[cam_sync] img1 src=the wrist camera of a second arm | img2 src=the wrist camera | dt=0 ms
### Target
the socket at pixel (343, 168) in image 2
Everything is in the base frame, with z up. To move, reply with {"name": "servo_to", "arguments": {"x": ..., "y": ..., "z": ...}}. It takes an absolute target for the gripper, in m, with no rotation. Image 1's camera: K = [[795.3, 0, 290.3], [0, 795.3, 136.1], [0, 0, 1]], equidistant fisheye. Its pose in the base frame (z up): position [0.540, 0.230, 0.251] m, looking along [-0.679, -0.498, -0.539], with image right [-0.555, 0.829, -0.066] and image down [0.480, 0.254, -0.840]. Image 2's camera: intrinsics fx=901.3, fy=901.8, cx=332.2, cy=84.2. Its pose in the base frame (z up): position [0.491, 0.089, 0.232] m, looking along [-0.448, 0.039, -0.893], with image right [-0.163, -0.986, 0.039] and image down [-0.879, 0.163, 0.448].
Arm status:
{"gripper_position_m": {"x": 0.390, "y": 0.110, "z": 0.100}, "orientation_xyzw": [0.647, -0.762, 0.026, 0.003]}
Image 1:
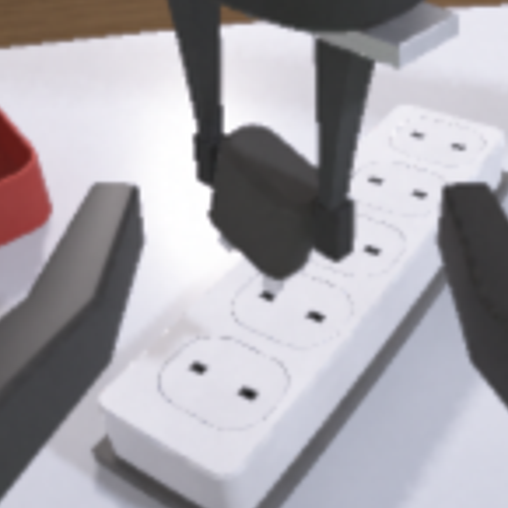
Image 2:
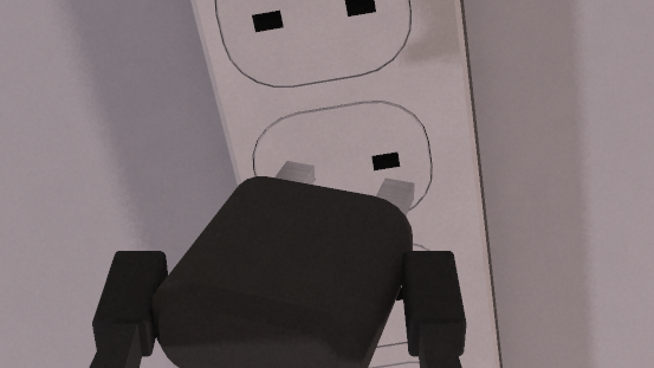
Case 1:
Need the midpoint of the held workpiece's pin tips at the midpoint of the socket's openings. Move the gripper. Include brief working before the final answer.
Now at {"x": 0.390, "y": 0.110, "z": 0.100}
Move by {"x": -0.018, "y": 0.003, "z": -0.033}
x: 0.390 - 0.018 = 0.372
y: 0.110 + 0.003 = 0.113
z: 0.100 - 0.033 = 0.067
=> {"name": "servo_to", "arguments": {"x": 0.372, "y": 0.113, "z": 0.067}}
